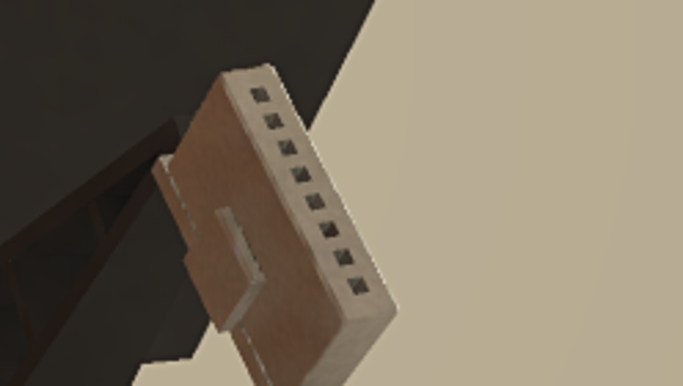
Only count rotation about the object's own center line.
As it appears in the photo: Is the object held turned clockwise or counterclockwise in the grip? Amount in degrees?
Counterclockwise, 7°
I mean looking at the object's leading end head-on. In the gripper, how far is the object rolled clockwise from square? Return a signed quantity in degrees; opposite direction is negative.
-7
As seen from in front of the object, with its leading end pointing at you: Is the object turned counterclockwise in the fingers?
Yes
